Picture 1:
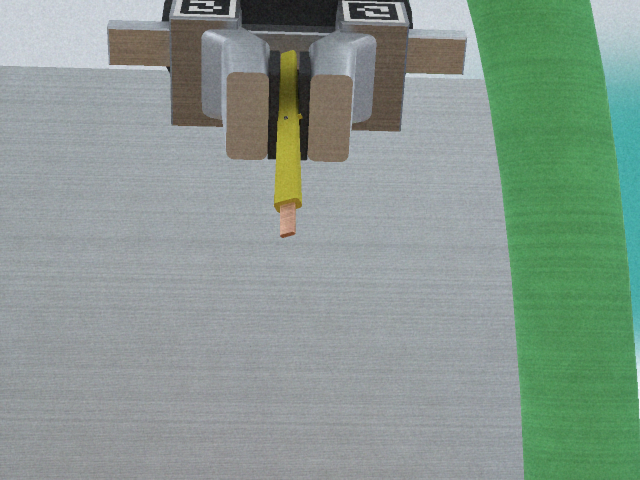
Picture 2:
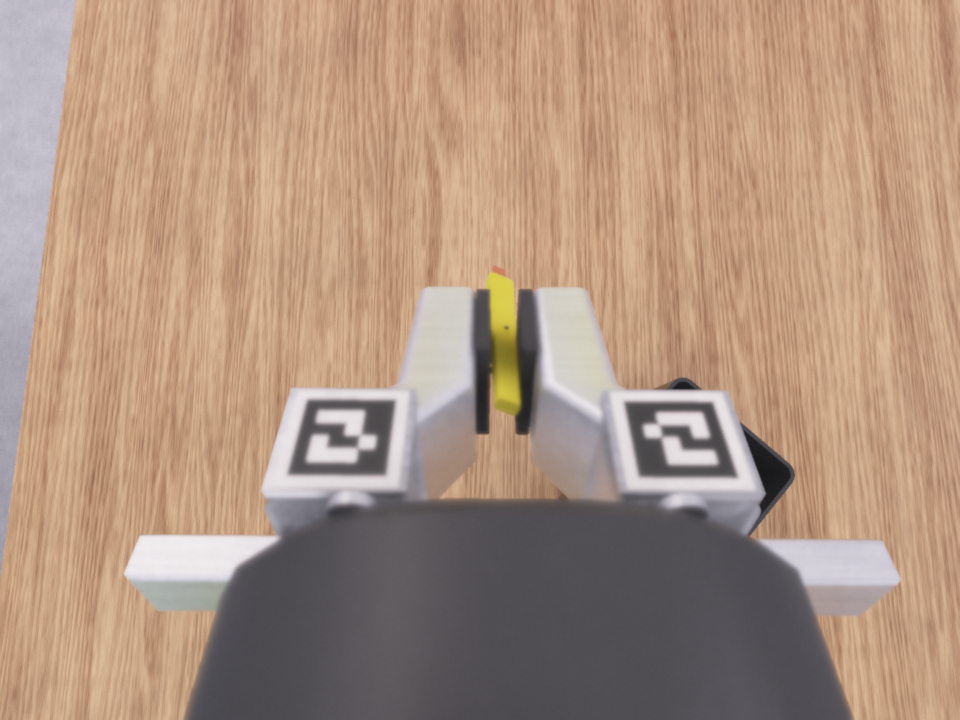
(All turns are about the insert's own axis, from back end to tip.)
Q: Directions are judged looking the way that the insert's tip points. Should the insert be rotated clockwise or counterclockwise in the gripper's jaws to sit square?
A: counterclockwise
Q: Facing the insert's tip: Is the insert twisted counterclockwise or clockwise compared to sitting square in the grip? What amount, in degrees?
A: counterclockwise, 23°
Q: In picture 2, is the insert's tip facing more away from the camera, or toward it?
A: away
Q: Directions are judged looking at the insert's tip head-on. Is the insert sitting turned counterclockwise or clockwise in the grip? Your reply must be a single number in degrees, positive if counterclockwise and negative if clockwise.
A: 23
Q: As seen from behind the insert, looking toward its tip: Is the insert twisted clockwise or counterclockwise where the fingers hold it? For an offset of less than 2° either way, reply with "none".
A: clockwise
